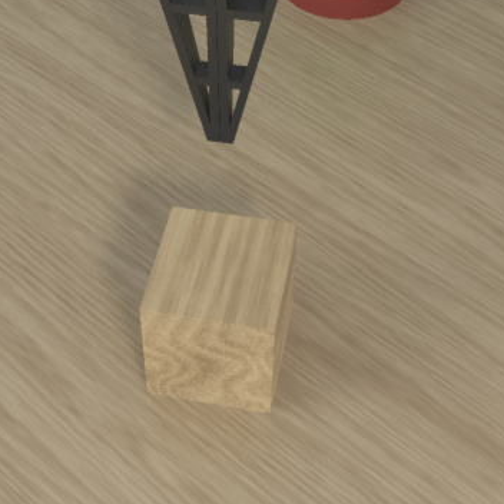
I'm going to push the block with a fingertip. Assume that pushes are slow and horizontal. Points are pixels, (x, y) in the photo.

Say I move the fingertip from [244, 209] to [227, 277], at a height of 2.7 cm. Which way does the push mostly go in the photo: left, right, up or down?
down

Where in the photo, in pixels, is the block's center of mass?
[221, 310]

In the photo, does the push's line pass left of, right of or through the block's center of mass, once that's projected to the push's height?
Through it

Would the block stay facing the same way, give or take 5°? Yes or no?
Yes
